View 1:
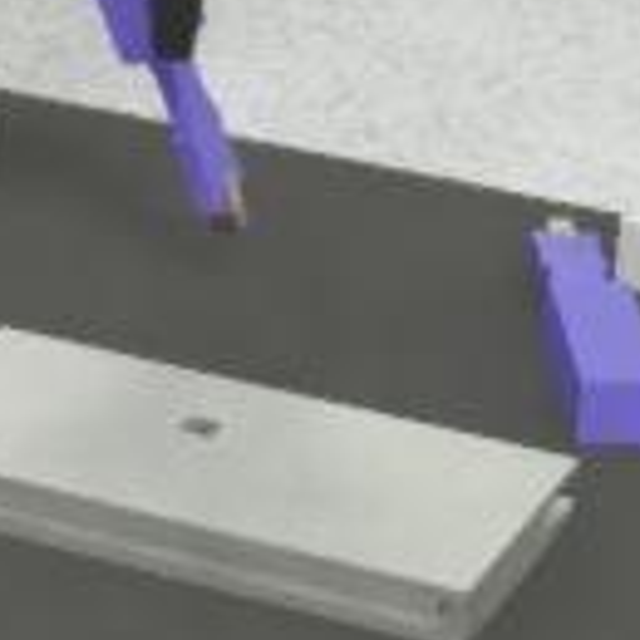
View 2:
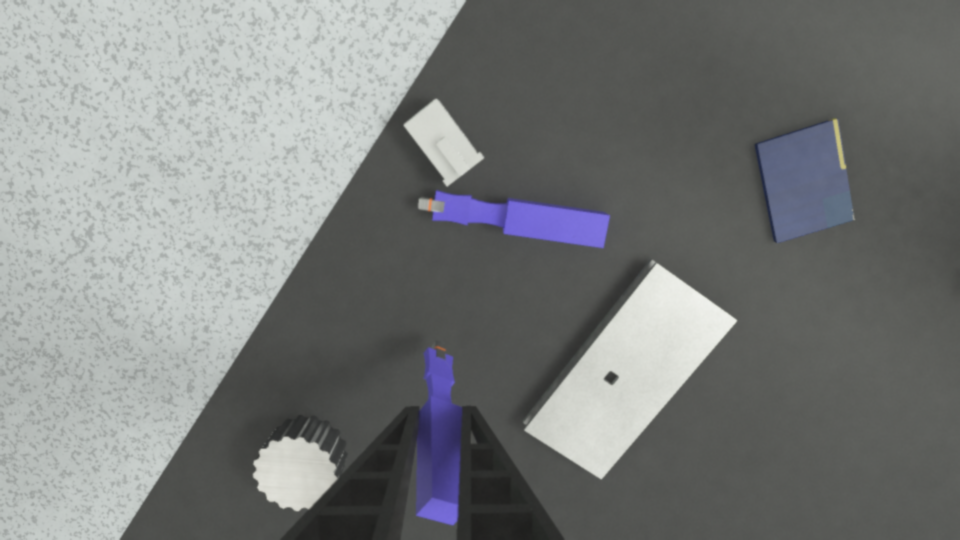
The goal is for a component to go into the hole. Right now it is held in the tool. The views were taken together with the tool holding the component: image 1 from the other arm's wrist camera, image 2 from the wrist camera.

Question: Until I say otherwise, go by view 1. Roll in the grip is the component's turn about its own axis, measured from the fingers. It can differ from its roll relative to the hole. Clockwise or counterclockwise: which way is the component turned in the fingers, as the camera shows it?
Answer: clockwise
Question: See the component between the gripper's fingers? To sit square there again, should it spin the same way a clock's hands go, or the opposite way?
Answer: It should spin the opposite way to a clock's hands, by 32°.
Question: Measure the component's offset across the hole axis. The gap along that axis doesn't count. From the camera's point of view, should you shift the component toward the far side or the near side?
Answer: The near side
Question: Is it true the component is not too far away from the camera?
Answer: No
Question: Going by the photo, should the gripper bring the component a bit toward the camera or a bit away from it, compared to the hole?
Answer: A bit toward the camera, 57.2 mm.
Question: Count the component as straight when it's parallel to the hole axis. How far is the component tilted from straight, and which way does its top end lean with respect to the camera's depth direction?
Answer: 9 degrees, top end toward the camera
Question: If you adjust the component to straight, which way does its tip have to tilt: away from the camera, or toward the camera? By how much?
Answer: Toward the camera, 9 degrees
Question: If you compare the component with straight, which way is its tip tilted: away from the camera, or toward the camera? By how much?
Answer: Away from the camera, 9 degrees
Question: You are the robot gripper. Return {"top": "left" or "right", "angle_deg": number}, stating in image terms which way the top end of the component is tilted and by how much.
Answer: {"top": "left", "angle_deg": 20}
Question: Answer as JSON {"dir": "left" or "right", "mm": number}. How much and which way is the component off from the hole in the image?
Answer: {"dir": "right", "mm": 2.9}
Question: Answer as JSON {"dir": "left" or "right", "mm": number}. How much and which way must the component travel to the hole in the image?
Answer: {"dir": "left", "mm": 2.9}
